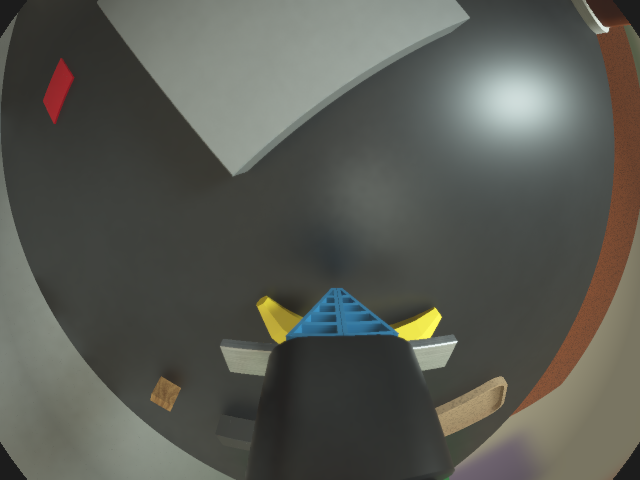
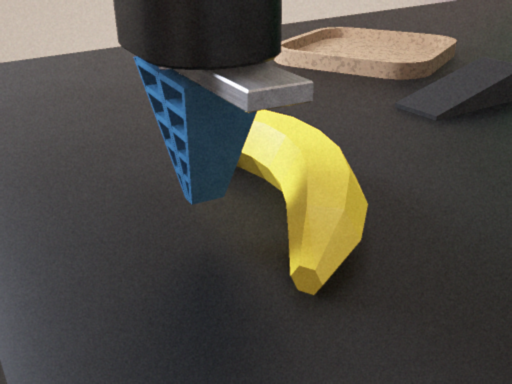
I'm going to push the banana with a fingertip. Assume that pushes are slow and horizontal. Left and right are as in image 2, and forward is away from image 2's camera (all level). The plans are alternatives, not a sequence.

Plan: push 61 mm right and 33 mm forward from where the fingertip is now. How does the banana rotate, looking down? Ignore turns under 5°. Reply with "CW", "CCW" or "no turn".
CCW

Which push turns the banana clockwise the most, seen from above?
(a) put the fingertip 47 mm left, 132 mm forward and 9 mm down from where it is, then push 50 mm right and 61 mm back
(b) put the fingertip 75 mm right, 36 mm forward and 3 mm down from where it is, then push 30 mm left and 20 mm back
(b)

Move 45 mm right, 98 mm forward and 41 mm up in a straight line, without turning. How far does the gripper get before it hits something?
All the way

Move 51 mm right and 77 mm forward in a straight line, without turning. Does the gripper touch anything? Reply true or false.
true

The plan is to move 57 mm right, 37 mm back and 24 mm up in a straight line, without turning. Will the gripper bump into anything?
No
